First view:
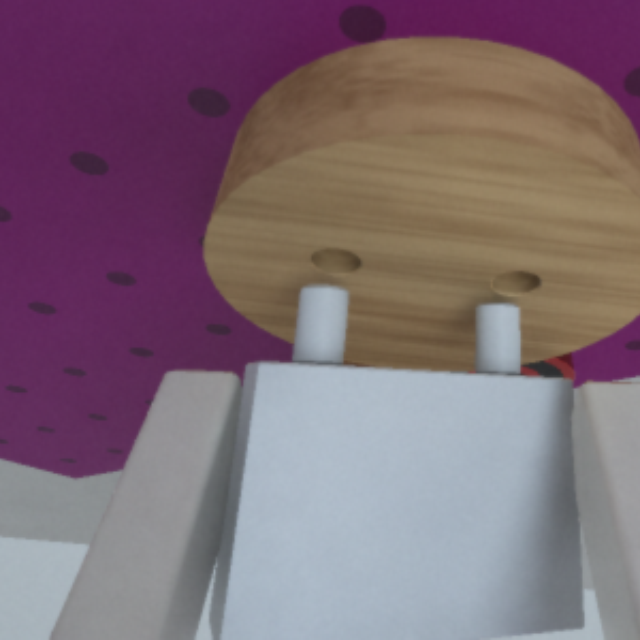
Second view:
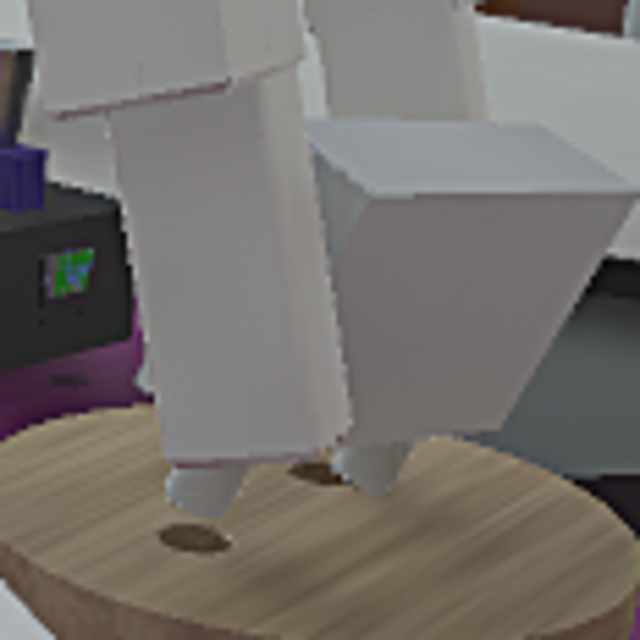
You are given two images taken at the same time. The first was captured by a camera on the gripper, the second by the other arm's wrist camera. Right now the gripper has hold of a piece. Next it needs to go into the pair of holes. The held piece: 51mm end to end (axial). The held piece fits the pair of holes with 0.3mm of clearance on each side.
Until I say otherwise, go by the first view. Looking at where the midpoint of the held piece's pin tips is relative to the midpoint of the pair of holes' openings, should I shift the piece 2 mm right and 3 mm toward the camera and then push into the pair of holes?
No. Swing the piece's tail end 19.7° toward the camera, pivoting on its leading end. Twist it 11.6° counterclockwise, as seen from its tail end. Then make that move, and guide it straight in.
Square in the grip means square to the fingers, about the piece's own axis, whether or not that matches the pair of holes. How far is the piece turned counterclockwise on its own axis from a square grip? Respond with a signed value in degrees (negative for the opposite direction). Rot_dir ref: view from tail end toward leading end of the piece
-20.4
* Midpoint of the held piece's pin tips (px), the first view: (415, 296)
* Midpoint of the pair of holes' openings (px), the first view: (427, 273)
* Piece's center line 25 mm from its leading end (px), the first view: (408, 441)
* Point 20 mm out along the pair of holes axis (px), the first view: (424, 378)
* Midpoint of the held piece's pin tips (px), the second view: (280, 489)
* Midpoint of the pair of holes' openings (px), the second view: (262, 504)
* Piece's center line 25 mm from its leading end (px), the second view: (364, 334)
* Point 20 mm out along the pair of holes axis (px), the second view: (280, 365)
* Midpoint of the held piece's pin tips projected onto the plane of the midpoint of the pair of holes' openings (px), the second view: (277, 513)
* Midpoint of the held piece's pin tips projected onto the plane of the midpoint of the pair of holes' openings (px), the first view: (416, 280)
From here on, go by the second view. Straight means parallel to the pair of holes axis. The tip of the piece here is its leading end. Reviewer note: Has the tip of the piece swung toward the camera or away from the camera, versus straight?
The tip has swung 6.6° away from the camera.
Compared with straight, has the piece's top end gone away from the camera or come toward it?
Toward
